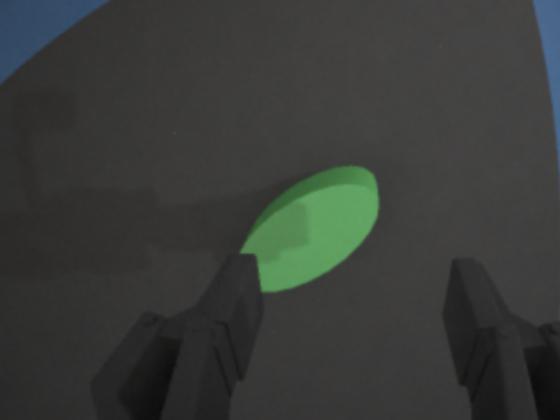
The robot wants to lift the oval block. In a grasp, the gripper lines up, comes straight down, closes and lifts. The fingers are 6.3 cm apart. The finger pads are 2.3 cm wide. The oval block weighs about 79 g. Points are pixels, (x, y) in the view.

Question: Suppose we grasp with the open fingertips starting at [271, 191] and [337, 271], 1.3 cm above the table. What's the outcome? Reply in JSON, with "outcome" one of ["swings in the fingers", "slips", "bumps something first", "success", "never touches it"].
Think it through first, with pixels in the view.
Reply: Way in: clear.
The fingers overlap it by 1.3 cm from their tips.
Width at the pads: 4.4 cm
Once gripped, the pads press on it head-on.
Weight: about 79 g
Center of mass: [304, 231], 0.1 cm horizontally from the middle of where it's gripped
The pads can hold that.
Answer: {"outcome": "success"}
